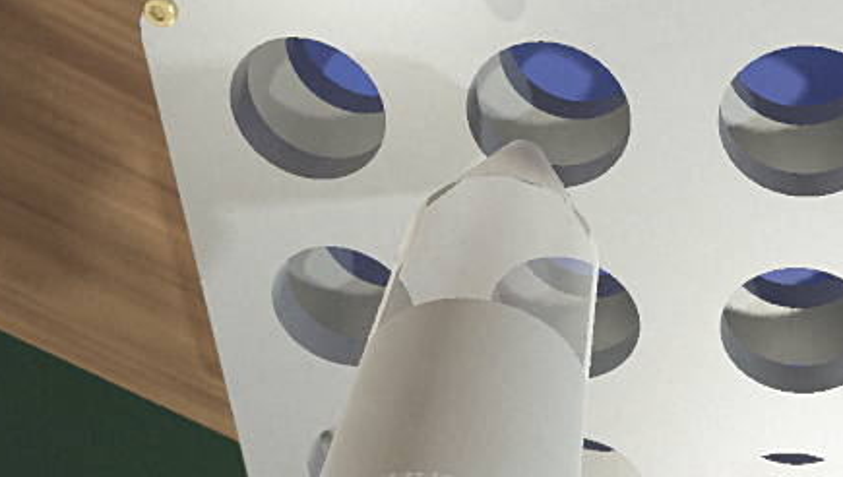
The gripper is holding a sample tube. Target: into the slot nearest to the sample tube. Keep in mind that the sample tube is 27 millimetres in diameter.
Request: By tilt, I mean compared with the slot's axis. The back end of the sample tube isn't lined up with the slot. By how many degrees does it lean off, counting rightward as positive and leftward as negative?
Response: +5°
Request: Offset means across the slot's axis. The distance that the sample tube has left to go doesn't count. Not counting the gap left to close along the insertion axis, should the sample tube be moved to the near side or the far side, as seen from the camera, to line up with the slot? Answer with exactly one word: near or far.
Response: near
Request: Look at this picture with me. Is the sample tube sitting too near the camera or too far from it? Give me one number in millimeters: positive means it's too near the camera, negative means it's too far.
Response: -1 mm
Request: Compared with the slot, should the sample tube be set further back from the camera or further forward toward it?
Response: Further forward
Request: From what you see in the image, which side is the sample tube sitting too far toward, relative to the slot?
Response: The left
